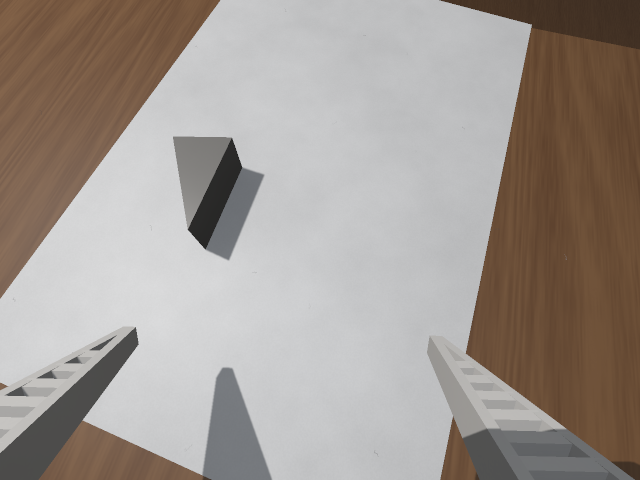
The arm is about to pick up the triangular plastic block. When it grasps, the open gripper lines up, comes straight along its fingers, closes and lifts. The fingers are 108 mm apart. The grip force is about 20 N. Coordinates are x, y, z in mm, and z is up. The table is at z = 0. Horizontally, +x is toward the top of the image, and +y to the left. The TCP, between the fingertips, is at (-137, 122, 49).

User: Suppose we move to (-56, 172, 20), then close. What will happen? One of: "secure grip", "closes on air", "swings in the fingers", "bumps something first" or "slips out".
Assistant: secure grip
